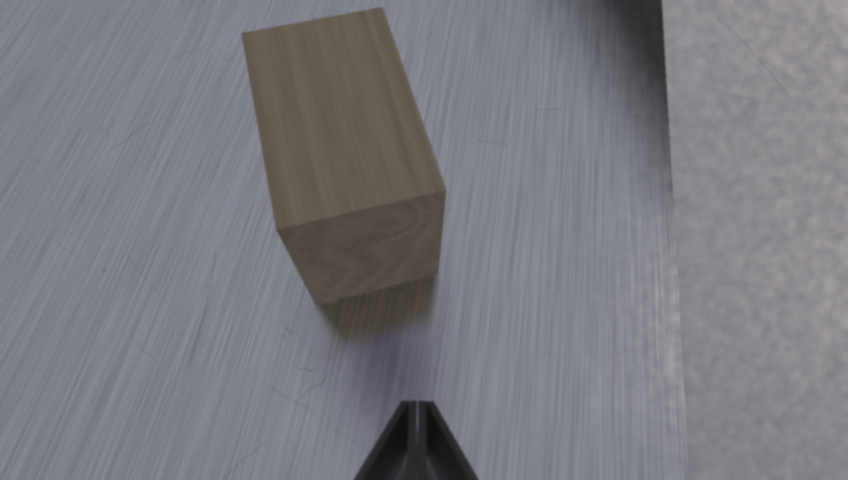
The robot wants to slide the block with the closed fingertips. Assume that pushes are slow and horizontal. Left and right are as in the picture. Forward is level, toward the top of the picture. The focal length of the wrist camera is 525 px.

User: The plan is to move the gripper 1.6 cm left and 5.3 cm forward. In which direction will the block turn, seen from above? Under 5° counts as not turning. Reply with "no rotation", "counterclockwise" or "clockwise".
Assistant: no rotation

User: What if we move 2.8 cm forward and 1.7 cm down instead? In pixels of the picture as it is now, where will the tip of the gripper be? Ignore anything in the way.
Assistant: (417, 318)

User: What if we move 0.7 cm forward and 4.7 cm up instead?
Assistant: (418, 317)

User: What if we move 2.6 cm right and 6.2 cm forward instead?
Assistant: (522, 166)

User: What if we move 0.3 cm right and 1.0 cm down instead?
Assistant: (430, 431)
